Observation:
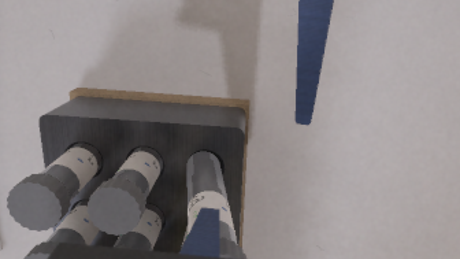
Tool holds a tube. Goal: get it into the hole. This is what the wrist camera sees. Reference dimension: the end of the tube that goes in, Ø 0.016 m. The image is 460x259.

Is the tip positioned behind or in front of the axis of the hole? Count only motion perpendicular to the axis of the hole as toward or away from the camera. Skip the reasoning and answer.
in front
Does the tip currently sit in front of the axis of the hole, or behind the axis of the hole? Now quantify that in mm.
2 mm in front
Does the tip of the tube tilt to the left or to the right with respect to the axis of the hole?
left
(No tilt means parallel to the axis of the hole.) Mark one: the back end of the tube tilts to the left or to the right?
right
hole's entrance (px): (205, 168)
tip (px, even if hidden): (203, 166)
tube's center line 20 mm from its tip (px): (205, 181)
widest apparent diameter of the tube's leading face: 30 px
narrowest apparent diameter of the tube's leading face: 28 px
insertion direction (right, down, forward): [-0.04, -0.44, 0.90]
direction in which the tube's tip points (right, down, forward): [-0.17, -0.45, 0.88]
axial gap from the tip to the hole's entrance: 4 mm
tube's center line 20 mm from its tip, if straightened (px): (199, 180)
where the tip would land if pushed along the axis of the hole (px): (204, 164)
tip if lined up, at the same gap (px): (205, 170)
